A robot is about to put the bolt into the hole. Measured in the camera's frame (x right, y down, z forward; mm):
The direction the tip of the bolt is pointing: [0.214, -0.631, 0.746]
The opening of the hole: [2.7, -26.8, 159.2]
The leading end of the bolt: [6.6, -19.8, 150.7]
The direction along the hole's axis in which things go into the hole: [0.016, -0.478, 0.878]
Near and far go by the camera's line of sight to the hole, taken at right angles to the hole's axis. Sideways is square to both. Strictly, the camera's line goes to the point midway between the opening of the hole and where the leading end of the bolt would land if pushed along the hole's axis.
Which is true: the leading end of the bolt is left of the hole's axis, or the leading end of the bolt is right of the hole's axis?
Right
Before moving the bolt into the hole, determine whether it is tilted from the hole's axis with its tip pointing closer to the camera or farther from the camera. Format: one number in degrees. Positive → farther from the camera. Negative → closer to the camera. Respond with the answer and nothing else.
-11
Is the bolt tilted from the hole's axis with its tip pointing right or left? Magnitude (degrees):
Right, 12°
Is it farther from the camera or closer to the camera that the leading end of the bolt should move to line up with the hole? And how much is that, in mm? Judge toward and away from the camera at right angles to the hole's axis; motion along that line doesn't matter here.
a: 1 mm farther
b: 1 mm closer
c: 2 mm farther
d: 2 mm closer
d
